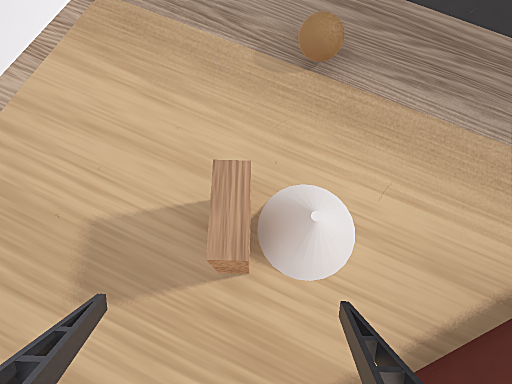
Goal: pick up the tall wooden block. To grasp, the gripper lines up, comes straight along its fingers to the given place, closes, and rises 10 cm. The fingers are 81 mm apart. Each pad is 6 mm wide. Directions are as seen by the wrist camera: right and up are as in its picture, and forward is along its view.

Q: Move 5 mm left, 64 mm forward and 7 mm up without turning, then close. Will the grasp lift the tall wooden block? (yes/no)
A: yes

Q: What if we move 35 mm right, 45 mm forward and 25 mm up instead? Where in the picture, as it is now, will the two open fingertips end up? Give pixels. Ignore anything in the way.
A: [221, 218] and [388, 223]

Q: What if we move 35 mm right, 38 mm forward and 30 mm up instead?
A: [218, 208] and [393, 214]

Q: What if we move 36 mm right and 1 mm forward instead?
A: [211, 300] and [441, 307]

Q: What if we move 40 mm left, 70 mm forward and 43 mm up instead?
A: [92, 182] and [236, 187]
